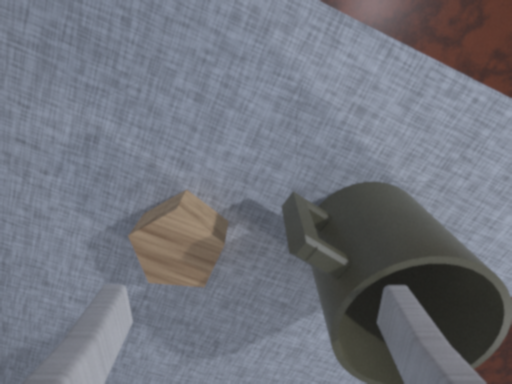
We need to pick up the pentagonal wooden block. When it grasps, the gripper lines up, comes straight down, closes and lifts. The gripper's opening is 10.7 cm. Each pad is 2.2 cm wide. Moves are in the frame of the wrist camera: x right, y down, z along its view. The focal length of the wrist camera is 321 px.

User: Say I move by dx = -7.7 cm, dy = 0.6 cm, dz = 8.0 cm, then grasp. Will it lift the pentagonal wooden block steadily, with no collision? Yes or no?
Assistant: No

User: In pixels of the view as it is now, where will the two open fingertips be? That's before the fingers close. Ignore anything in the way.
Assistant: [62, 272] and [221, 272]

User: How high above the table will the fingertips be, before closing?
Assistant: 1.7 cm

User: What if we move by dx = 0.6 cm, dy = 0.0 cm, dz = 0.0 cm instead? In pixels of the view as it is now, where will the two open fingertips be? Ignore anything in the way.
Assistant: [144, 305] and [395, 306]

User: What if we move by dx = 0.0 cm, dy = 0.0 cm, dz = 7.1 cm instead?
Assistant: [172, 266] and [337, 266]

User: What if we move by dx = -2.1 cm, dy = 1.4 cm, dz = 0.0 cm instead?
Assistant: [79, 337] and [330, 338]
